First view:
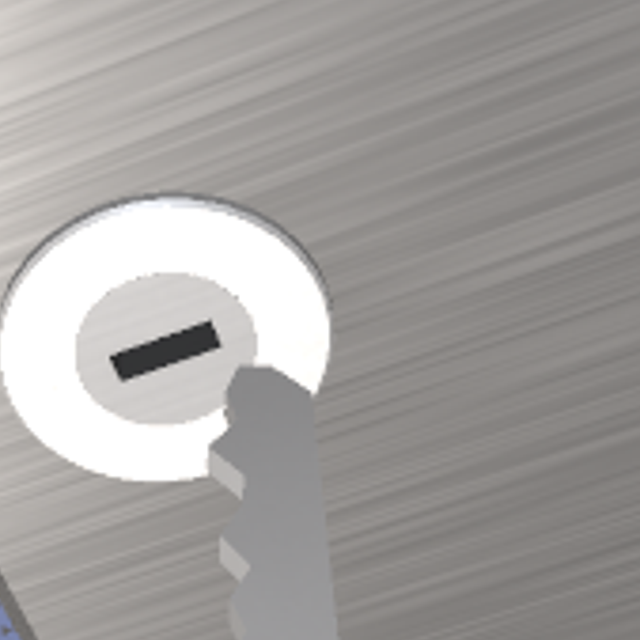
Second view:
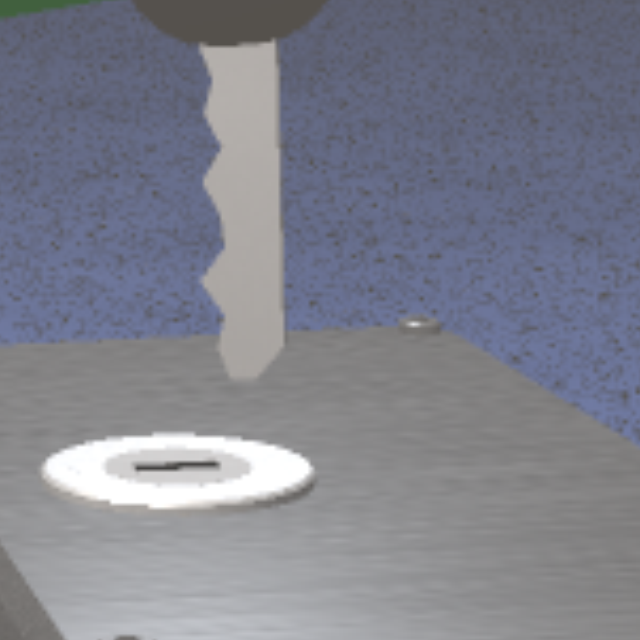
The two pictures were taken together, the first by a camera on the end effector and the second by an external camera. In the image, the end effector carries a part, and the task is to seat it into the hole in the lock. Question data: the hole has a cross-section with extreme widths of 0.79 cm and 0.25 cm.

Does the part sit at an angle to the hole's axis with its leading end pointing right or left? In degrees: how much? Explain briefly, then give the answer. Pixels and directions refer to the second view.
Leading end at (244, 377)
30 mm back along its center line: (234, 45)
If it were straight, that would be at (249, 44)
The difference has a component of 14.5 px left
At about 11.49 px/mm, that's 14.5 / 11.49 = 1.3 mm
Its back end leans asin(1.3 / 30) = 2° that way, so its leading end points right
So: Right, 2 degrees

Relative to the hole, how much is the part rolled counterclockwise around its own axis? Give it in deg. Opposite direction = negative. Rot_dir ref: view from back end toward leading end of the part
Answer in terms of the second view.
-21

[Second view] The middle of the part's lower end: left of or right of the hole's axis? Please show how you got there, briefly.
Leading end at (244, 377), hole at (177, 466)
Gap along the axis ≈ 7.8 mm
Pushed straight in, it lands at (243, 460)
Its miss has a component of 65.9 px right
Scale that way ≈ 11.11 px/mm
Offset = 65.9 / 11.11 = 5.9 mm
So: Right

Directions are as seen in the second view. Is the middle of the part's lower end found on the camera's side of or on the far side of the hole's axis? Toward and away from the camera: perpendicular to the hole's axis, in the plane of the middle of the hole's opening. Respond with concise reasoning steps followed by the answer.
The second view: leading end at (244, 377), hole at (177, 466)
The first view: leading end at (254, 377), hole at (165, 351)
Let g be the gap along the axis, d the offset away from the second view's camera, and s the offset to the right in the second view
s ≈ 5.9 mm
In the second view it looks 8.2 mm out along the axis: 0.97 g + 0.25 d = 8.2
In the first view it looks 2.5 mm out along the axis: 0.58 g - 0.81 d - 0.01 s = 2.5
Solving: g = 7.8 mm, d = 2.4 mm
So: Far side

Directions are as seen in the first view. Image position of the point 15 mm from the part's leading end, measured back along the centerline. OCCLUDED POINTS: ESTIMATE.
(265, 516)

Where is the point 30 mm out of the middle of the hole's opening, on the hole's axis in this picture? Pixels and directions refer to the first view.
(196, 627)

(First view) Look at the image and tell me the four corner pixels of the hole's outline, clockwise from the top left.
(108, 355), (210, 319), (222, 346), (120, 382)

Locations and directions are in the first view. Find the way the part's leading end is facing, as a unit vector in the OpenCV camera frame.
[0.00, -0.73, 0.69]

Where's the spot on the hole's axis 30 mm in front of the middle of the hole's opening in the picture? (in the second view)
(180, 137)

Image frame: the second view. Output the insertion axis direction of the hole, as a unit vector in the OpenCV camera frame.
[0.03, 0.97, 0.25]

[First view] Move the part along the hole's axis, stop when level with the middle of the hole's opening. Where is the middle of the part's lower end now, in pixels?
(244, 313)

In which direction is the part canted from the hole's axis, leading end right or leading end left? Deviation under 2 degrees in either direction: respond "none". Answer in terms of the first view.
Right

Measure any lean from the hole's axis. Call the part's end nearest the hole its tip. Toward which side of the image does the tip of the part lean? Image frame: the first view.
Right

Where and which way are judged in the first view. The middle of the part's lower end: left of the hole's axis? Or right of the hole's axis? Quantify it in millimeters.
Right, 6.0 mm

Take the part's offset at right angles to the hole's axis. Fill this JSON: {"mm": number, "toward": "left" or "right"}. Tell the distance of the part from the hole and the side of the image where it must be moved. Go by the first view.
{"mm": 6.0, "toward": "left"}
